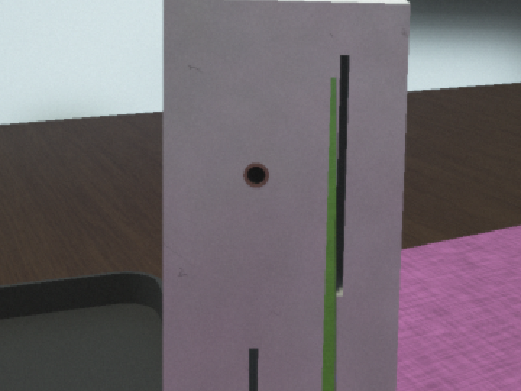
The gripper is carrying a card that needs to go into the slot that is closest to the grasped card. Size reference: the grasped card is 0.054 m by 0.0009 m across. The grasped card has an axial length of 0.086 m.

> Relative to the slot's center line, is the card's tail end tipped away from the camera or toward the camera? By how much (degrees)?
6° away

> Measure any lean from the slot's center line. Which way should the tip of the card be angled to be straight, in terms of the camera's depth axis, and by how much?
Away from the camera, 6°

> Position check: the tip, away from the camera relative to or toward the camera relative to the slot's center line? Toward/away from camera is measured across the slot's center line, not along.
Toward

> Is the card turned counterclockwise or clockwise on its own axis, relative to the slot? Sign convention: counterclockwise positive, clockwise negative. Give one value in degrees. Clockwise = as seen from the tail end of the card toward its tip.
1

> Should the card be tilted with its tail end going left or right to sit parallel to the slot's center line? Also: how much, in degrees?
1° left

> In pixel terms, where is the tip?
x=333, y=220

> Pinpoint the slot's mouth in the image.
x=341, y=177

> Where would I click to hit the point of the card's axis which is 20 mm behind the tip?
x=333, y=277

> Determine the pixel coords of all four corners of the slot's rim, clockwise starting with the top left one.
x=340, y=56, x=349, y=56, x=342, y=294, x=333, y=294

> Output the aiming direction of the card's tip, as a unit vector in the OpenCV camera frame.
[0.00, -0.22, 0.97]

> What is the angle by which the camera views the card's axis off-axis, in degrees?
26

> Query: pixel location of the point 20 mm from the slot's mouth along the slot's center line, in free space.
x=341, y=206

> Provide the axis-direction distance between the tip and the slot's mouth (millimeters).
32.4

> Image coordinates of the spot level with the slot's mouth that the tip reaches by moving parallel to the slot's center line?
x=335, y=171

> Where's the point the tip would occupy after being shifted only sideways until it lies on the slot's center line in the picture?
x=340, y=228

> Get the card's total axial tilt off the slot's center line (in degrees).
6
